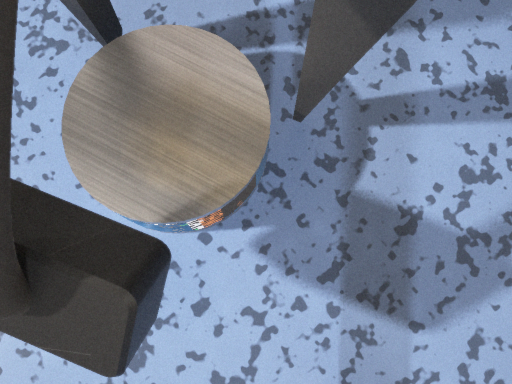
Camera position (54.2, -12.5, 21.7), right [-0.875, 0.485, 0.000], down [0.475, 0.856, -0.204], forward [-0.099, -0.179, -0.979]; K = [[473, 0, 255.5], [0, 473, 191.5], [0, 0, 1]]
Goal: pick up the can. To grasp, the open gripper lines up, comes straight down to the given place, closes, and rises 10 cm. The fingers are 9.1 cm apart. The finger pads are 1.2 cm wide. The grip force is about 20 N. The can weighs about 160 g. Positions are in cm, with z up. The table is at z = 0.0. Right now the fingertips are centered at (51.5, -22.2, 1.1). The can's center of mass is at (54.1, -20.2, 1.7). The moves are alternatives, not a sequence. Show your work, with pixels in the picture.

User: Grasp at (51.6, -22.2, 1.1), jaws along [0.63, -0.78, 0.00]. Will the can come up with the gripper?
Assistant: Open fingertips: (117, 43) and (296, 111)
Their height above the table: 1.1 cm
Way in: clear.
The fingers overlap it by 2.4 cm from their tips.
They meet a corner or a slope.
That's too steep for friction to hold.
Answer: No.

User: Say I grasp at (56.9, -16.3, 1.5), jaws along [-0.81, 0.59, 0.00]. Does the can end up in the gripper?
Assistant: Open fingertips: (54, 227) and (263, 252)
Their height above the table: 1.5 cm
Way in: clear.
The fingers overlap it by 2.0 cm from their tips.
They only catch its edge, so the first finger pushes it aside.
Answer: No

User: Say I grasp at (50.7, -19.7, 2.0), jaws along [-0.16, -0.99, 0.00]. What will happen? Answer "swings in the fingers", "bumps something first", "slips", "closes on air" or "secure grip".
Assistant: Open fingertips: (214, 18) and (284, 200)
Their height above the table: 2.0 cm
Way in: clear.
The fingers overlap it by 1.5 cm from their tips.
They meet a corner or a slope.
That's too steep for friction to hold.
Answer: slips
